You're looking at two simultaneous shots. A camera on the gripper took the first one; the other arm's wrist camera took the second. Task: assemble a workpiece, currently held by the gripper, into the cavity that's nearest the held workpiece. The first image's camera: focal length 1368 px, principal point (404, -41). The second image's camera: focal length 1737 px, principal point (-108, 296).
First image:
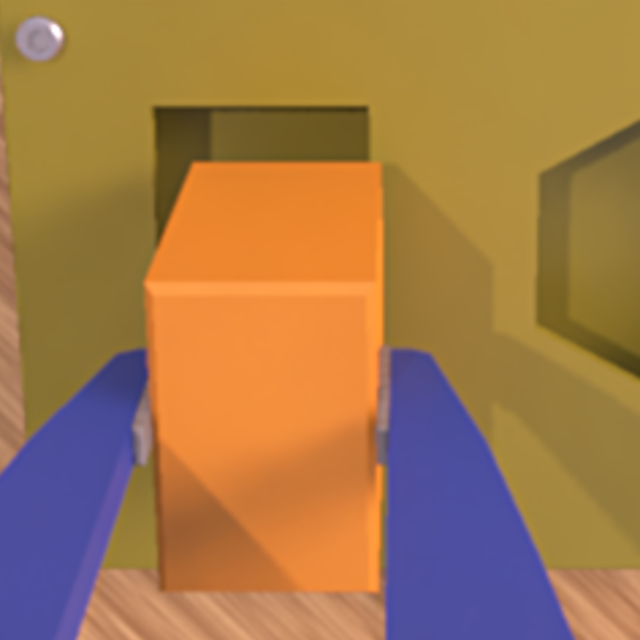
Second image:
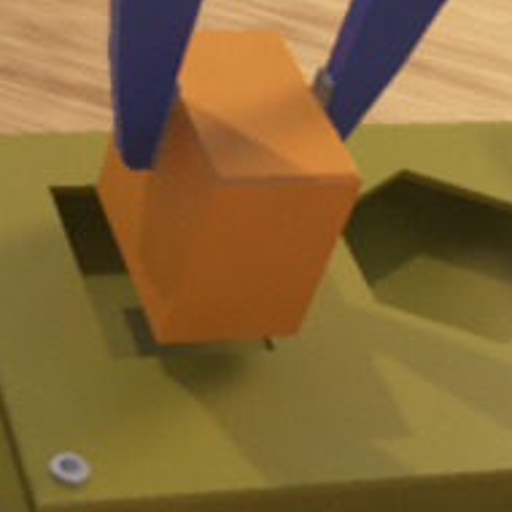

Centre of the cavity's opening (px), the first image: (263, 252)
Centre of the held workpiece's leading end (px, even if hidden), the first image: (290, 292)
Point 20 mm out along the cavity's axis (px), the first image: (245, 328)
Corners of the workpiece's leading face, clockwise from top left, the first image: (202, 167), (373, 167), (375, 412), (210, 412)
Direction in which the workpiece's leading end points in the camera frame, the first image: [0.00, -0.22, 0.97]
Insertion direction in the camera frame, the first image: [0.00, -0.22, 0.97]
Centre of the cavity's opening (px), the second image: (157, 265)
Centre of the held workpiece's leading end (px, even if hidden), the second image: (191, 263)
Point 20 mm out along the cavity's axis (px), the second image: (188, 174)
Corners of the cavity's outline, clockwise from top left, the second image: (47, 186), (198, 181), (275, 350), (112, 359)
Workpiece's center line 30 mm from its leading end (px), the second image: (242, 121)
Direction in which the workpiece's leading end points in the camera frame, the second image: [-0.13, 0.70, 0.71]
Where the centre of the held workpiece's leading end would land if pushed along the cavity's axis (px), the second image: (185, 279)
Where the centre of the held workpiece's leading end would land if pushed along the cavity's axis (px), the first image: (293, 278)
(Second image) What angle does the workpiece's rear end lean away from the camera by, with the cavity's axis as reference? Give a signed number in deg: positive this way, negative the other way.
0.0
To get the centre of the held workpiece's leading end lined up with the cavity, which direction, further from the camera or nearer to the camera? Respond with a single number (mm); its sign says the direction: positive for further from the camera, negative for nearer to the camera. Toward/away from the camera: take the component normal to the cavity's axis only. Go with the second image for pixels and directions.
1.2
